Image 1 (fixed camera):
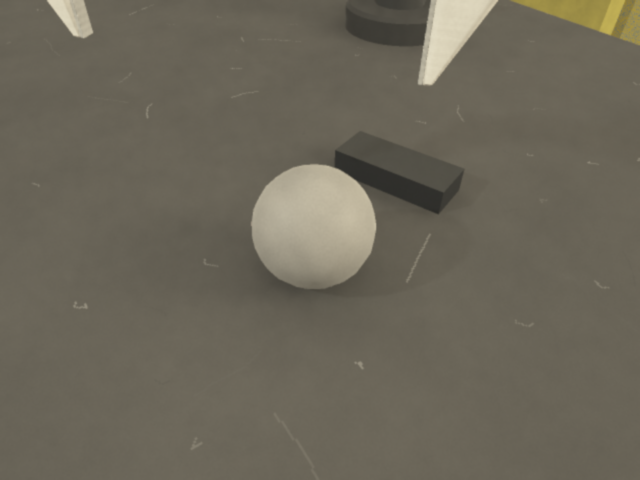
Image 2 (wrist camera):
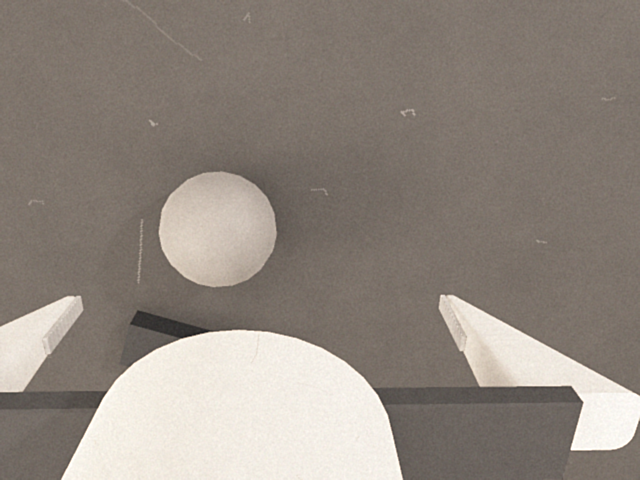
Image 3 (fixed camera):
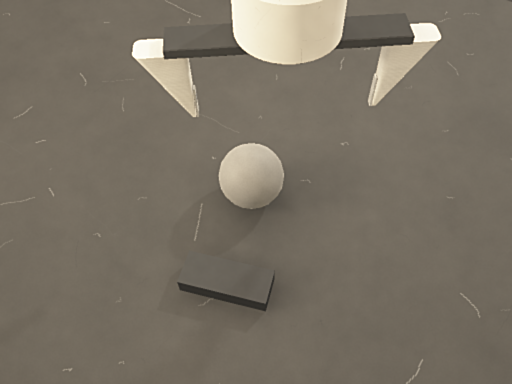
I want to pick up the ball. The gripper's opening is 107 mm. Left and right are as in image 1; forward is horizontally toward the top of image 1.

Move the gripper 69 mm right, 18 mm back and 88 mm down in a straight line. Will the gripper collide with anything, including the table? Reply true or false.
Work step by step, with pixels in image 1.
Path of the gripper's tip: (241, 57) to (429, 294)
Height above the table: 88 mm to 0 mm
After 83 mm, a finger hits the ball at (257, 210).
Answer: true
